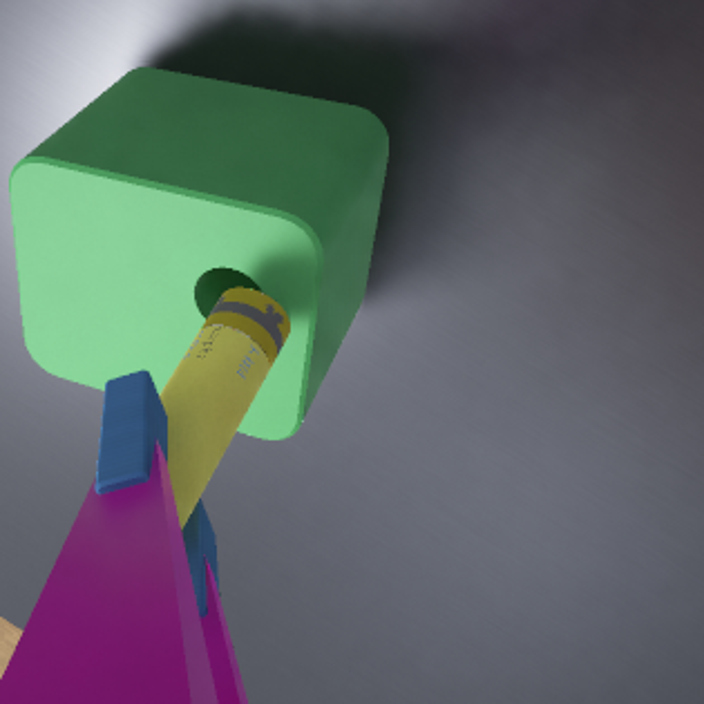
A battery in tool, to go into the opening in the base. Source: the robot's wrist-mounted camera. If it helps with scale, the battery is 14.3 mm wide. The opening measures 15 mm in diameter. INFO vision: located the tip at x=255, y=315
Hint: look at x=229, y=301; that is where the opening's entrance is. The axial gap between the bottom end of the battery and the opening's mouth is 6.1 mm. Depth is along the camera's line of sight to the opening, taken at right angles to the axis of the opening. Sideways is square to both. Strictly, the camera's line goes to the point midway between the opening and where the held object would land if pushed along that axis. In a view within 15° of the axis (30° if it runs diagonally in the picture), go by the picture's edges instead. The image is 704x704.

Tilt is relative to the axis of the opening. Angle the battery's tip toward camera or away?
away
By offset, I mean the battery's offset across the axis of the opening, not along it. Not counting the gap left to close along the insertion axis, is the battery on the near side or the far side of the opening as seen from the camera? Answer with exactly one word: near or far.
near
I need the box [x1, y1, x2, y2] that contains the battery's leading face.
[220, 286, 291, 342]
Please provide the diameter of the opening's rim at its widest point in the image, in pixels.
78
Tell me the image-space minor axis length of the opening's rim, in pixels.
60
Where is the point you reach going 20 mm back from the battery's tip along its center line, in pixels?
x=208, y=395
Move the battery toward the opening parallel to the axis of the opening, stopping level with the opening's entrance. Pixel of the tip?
x=266, y=297
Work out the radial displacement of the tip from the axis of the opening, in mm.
7.8
